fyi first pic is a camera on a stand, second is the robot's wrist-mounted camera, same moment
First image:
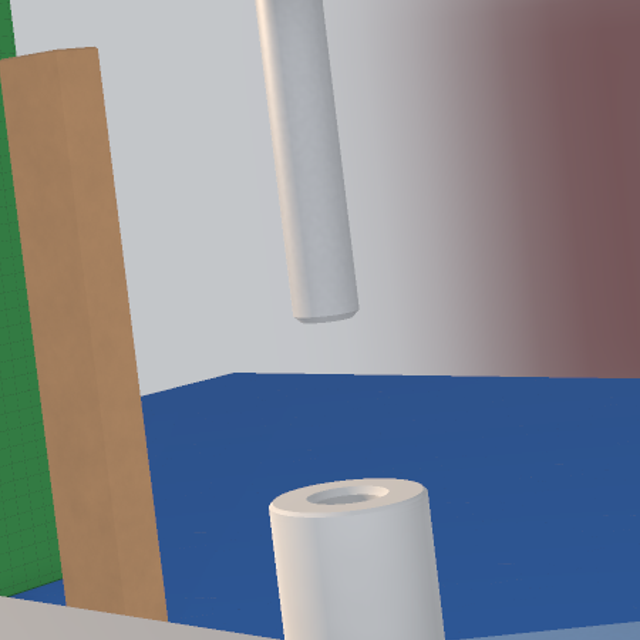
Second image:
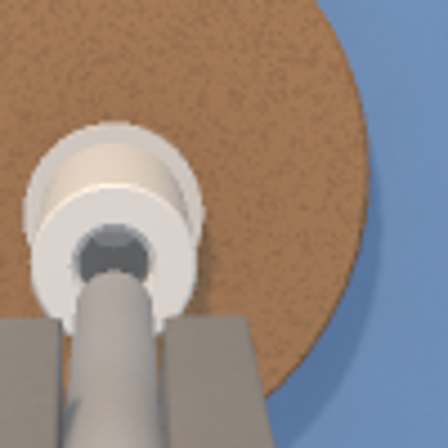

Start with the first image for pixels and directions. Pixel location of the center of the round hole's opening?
(347, 495)
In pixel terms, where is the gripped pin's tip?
(327, 319)
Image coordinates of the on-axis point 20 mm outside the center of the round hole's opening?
(325, 310)
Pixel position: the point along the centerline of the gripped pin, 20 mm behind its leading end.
(304, 133)
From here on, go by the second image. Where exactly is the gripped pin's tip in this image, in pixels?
(114, 307)
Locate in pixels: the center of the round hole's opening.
(114, 266)
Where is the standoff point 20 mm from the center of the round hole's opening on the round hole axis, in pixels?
(114, 309)
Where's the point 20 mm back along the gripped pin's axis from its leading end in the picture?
(113, 361)
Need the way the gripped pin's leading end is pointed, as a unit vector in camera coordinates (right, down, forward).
[-0.01, -0.08, 1.00]
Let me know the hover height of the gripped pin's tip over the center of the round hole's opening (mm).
19.0
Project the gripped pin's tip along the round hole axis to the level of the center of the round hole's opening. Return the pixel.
(113, 267)
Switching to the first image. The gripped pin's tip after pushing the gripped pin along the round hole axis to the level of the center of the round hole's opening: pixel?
(347, 495)
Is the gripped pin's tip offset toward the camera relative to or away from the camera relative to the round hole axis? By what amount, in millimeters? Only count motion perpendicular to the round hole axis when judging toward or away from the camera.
0.0 mm
